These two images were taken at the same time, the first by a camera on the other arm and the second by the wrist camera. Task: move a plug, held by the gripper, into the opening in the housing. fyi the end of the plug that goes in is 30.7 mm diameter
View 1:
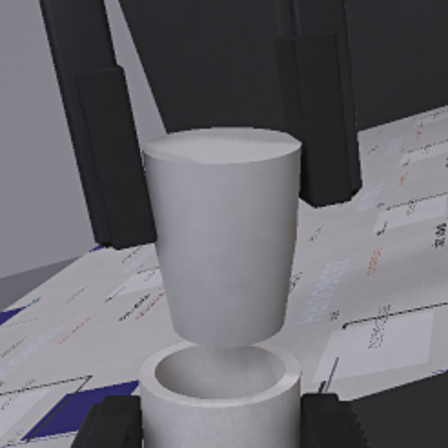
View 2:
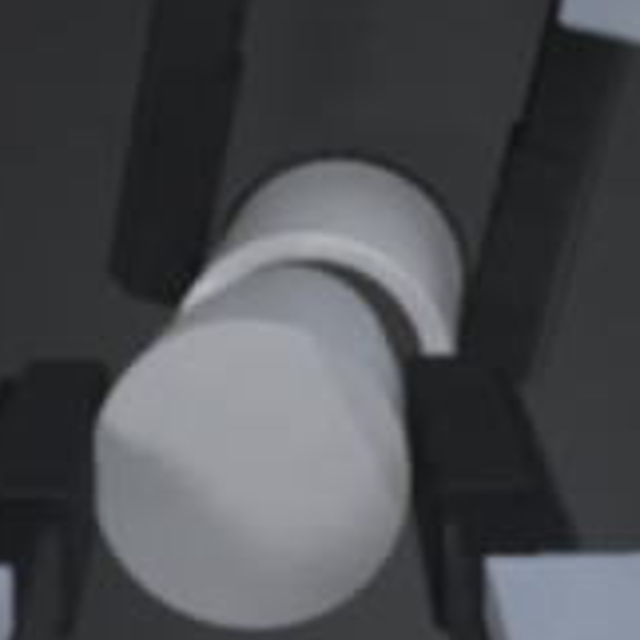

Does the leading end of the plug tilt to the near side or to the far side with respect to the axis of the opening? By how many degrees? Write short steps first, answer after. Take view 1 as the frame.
If it were straight, the plug would be seen about 68° from end-on
It's seen about 64° from end-on
Its back end leans 68 - 64 = 4° to the near side, so its leading end points to the far side
Final answer: 4° to the far side
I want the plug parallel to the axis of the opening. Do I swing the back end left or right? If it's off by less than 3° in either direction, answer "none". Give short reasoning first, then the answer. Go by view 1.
Leading end at (228, 320)
30 mm back along its center line: (223, 193)
If it were straight, that would be at (225, 190)
The difference has a component of 2.3 px left
At about 4.72 px/mm, that's 2.3 / 4.72 = 0.5 mm
Its back end leans asin(0.5 / 30) = 1° that way, so its leading end points right
Final answer: none
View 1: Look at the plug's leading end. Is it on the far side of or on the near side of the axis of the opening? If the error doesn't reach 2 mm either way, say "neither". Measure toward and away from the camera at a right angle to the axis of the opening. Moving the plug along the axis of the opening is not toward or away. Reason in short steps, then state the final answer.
View 1: leading end at (228, 320), opening at (220, 368)
View 2: leading end at (288, 364), opening at (310, 369)
Let g be the gap along the axis, d the offset away from view 1's camera, and s the offset to the right in view 1
s ≈ 2.2 mm
In view 1 it looks 10.8 mm out along the axis: 0.9 g + 0.43 d = 10.8
In view 2 it looks 0.2 mm out along the axis: 0.37 g + 0.92 d + 0.09 s = 0.2
Solving: g = 14.9 mm, d = -6.0 mm
Final answer: Near side
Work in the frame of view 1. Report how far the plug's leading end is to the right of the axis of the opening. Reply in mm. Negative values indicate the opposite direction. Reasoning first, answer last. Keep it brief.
Leading end at (228, 320), opening at (220, 368)
Gap along the axis ≈ 14.7 mm
Pushed straight in, it lands at (229, 379)
Its miss has a component of 9.4 px right
Scale that way ≈ 4.23 px/mm
Offset = 9.4 / 4.23 = 2.2 mm
Final answer: 2.2
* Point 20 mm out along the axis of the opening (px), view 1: (218, 290)
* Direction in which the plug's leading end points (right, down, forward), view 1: [0.02, 0.92, 0.40]
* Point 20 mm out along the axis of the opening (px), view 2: (291, 426)
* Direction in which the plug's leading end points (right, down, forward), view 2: [0.06, -0.11, 0.99]
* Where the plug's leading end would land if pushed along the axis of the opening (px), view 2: (302, 325)
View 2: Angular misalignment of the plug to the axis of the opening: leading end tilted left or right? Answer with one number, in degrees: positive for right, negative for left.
0
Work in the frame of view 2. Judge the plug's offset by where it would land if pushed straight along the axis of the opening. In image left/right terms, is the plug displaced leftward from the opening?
Yes
